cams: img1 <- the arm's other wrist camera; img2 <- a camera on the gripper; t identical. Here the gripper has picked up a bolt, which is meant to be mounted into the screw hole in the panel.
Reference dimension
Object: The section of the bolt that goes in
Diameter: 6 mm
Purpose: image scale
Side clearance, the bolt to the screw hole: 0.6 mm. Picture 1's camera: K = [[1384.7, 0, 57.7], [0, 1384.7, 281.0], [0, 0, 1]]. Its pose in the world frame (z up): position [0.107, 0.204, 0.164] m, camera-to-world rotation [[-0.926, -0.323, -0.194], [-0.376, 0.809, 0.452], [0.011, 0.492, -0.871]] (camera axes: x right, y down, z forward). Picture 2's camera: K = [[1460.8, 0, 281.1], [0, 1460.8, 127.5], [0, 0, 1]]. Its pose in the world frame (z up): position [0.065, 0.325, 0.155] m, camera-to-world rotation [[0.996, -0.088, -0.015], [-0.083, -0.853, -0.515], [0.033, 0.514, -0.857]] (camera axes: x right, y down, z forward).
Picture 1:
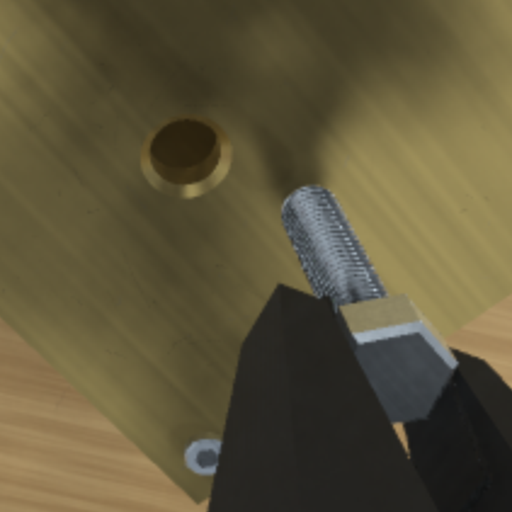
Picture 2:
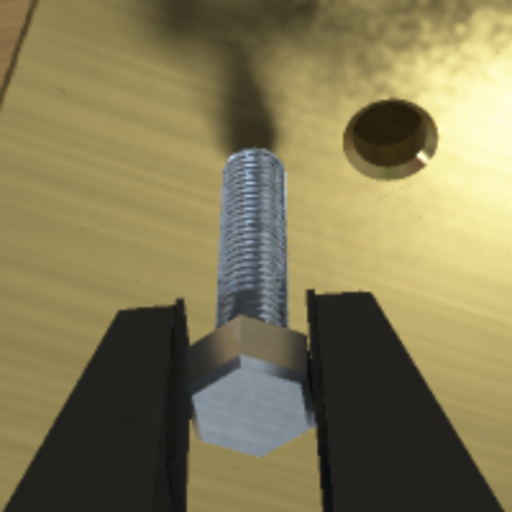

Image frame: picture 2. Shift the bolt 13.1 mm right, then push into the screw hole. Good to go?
No. Tilt the bolt's tail end 2° to the near side, pivoting on its tip. Then make that move, and push it straight in.
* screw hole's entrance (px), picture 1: [186, 156]
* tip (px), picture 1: [309, 211]
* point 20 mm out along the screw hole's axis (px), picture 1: [207, 251]
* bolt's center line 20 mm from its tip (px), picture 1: [357, 309]
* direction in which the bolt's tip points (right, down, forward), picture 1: [-0.05, -0.47, 0.88]
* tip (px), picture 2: [254, 172]
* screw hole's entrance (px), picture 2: [390, 140]
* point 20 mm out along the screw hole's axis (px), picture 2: [413, 266]
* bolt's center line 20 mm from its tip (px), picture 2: [252, 312]
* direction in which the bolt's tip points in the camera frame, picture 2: [-0.01, -0.55, 0.84]
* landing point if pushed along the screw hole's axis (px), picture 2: [253, 155]
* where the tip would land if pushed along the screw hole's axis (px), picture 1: [304, 197]
